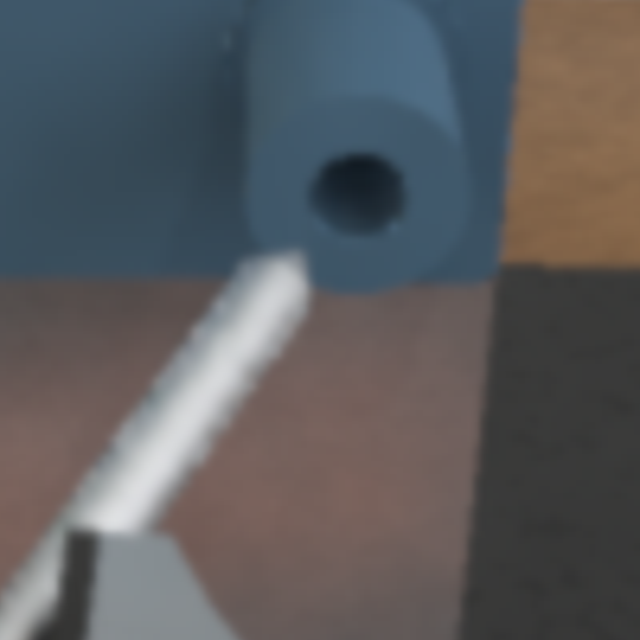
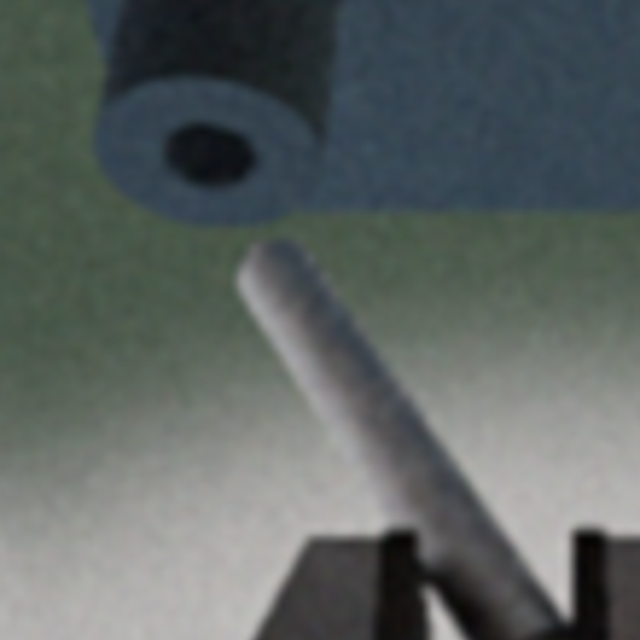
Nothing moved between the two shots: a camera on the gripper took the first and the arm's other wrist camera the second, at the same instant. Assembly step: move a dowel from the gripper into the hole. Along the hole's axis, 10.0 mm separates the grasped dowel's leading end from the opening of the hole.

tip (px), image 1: x=296, y=257
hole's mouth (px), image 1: x=358, y=197
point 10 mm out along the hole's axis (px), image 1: x=363, y=256
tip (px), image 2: x=260, y=249
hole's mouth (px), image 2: x=209, y=157
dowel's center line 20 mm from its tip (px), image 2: x=354, y=389
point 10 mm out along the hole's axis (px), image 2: x=194, y=251
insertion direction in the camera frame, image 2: [0.00, -0.80, 0.60]
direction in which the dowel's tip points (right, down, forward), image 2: [-0.46, -0.53, 0.71]
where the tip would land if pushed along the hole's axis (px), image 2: x=272, y=155
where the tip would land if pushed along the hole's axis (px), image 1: x=294, y=198

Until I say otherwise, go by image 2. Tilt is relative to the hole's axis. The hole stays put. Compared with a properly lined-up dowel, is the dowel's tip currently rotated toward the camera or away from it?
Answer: The tip is rotated 23° away from the camera.

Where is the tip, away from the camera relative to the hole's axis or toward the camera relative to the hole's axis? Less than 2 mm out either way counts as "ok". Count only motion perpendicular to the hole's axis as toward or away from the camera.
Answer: ok

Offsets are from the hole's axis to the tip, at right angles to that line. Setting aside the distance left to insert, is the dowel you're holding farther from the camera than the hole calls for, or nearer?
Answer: Nearer

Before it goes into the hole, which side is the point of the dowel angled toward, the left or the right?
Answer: It's angled toward the left.

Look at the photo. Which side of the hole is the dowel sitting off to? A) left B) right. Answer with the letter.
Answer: B
